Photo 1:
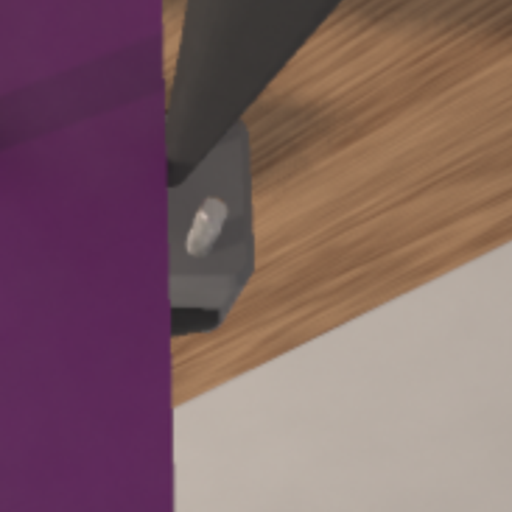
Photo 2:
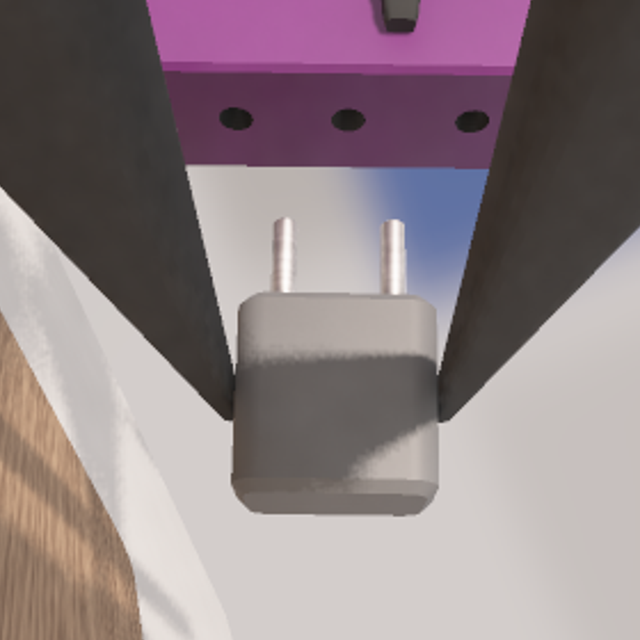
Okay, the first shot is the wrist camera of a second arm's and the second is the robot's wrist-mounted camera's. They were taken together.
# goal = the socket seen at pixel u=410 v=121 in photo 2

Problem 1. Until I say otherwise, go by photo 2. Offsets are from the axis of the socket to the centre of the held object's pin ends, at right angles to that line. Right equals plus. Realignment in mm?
11.8 mm
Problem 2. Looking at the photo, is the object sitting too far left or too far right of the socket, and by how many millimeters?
Too far left, 11.8 mm
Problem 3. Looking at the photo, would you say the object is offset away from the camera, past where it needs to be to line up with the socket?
Yes
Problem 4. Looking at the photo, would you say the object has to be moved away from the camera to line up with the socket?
No
